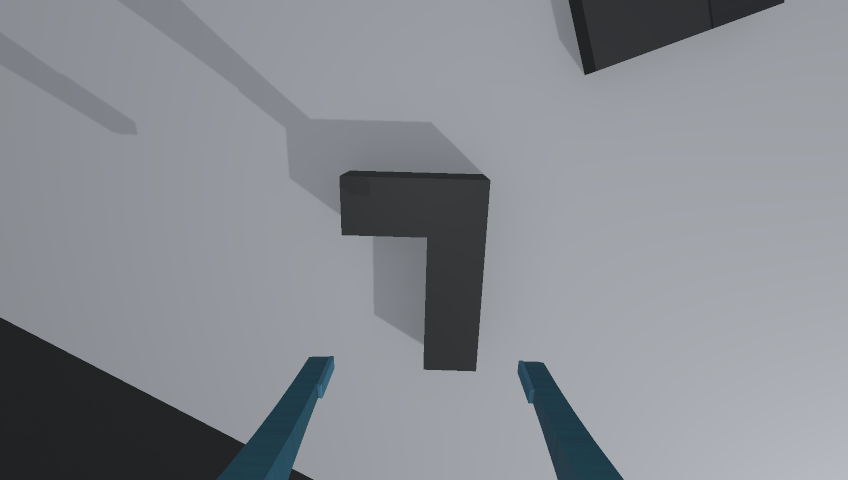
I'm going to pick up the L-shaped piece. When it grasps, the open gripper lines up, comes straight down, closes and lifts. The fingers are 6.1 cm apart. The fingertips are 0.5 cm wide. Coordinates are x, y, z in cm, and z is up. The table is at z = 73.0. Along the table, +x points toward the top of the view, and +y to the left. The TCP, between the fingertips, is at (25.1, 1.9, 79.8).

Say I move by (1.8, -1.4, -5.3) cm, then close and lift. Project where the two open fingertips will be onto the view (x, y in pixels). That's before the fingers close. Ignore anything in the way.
(391, 258) and (525, 261)

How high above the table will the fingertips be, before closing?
1.5 cm

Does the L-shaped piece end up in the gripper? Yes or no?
Yes
